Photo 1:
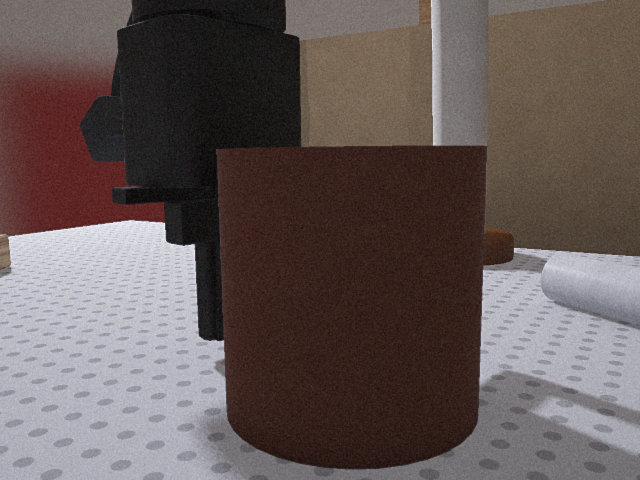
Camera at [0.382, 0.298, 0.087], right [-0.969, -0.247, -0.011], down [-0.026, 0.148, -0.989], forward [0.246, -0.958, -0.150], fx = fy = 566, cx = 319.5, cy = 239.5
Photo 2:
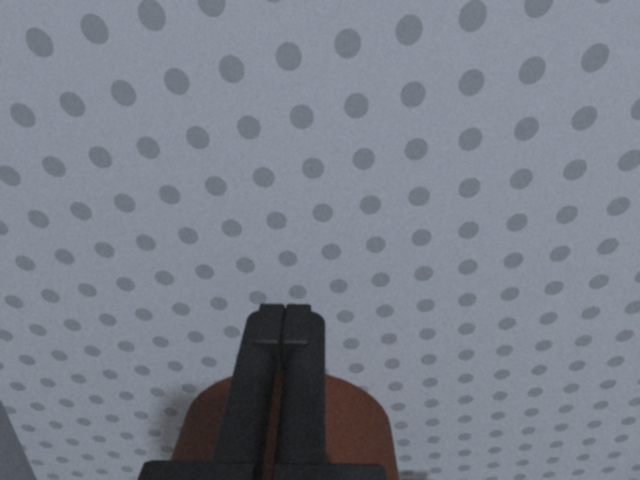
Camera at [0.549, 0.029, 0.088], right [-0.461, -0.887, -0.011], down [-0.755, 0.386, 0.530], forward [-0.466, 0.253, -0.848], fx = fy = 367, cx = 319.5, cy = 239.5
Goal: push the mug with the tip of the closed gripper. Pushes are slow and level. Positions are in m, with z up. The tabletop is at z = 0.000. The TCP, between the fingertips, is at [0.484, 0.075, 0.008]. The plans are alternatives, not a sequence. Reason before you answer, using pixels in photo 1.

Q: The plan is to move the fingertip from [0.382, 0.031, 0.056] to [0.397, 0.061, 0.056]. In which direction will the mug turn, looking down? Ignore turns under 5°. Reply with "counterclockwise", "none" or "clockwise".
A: Center of mass: [361, 296]
Path: [464, 220] to [426, 228]
Looking along the push, its line passes 0.004 m right of the center of mass.
That leaves almost no lever to turn it.
Answer: none

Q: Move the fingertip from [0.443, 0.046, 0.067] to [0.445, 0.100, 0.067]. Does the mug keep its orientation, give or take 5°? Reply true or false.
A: Center of mass: [361, 296]
Path: [326, 197] to [288, 208]
Looking along the push, its line passes 0.029 m right of the center of mass.
Pushing on the right turns it counterclockwise.
Answer: false
